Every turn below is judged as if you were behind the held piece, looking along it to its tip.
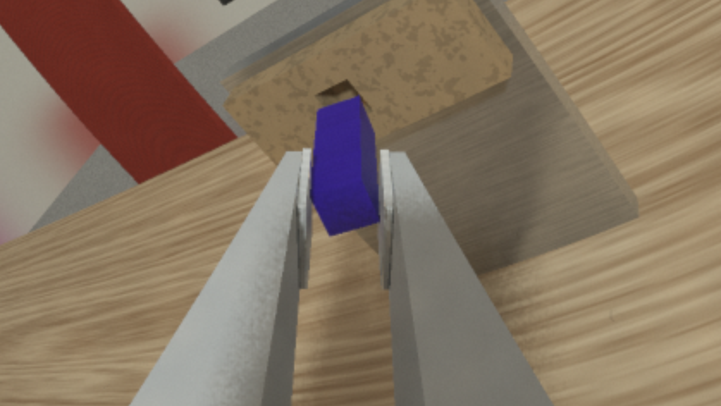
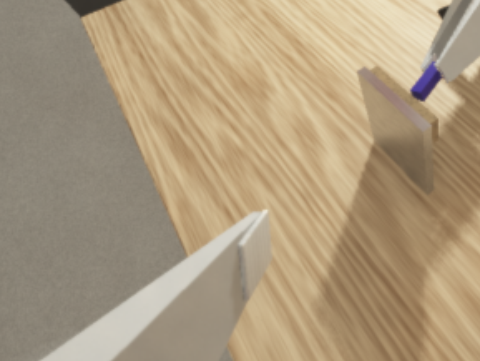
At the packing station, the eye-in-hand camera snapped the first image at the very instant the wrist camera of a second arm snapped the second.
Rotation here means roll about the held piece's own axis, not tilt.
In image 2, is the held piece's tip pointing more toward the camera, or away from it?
Toward
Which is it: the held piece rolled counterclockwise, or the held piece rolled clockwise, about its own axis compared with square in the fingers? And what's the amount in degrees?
Counterclockwise, 21°
